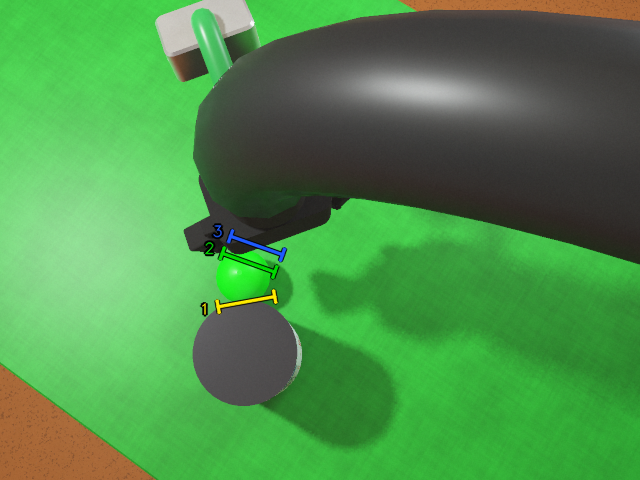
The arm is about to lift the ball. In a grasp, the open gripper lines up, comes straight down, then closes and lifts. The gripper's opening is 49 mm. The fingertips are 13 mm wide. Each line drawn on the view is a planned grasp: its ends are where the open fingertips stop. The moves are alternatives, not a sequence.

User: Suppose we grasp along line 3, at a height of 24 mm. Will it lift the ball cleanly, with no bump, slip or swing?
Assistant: No

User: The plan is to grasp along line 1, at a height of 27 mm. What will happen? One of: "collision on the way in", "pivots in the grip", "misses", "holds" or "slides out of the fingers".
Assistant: collision on the way in
